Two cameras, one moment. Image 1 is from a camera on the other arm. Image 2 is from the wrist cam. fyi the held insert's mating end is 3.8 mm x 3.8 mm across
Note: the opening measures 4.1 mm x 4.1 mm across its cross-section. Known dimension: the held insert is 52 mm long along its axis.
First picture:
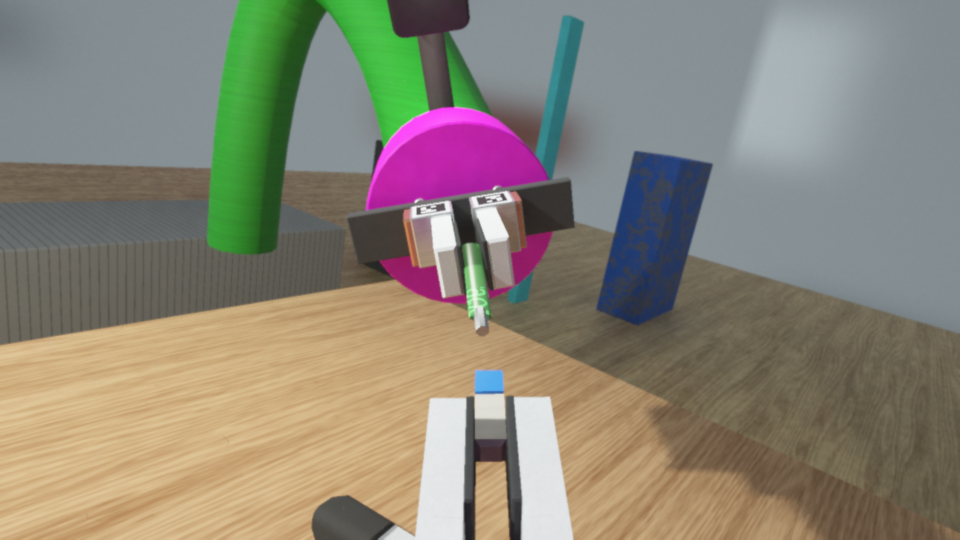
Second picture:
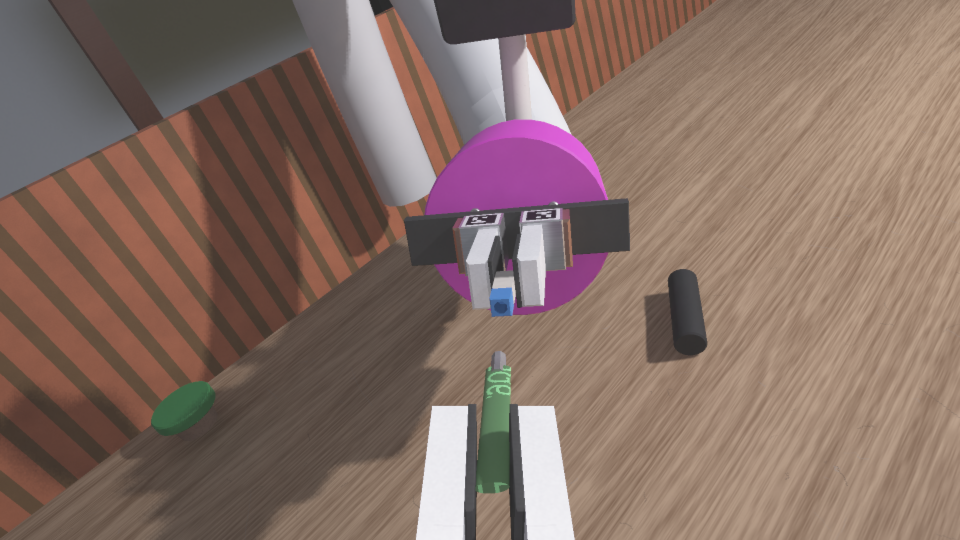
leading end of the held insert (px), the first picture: [482, 331]
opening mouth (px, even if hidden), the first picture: [488, 380]
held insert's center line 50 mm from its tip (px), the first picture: [471, 249]
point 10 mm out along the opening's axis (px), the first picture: [488, 355]
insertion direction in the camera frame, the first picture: [0.01, 0.48, -0.88]
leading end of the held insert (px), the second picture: [498, 356]
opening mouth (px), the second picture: [500, 307]
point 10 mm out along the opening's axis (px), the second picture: [497, 322]
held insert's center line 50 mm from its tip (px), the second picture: [492, 480]
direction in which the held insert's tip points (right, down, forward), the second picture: [0.05, -0.34, 0.94]
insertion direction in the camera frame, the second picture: [0.12, -0.38, 0.92]
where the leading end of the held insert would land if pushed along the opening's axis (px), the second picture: [506, 316]
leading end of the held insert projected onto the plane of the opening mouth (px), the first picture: [483, 389]

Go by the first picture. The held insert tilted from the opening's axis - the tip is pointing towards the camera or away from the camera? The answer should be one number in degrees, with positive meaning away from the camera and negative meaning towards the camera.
+1.8

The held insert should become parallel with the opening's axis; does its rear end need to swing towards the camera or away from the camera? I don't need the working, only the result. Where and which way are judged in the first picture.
away

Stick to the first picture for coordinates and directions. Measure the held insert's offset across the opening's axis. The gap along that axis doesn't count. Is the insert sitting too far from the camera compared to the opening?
Yes
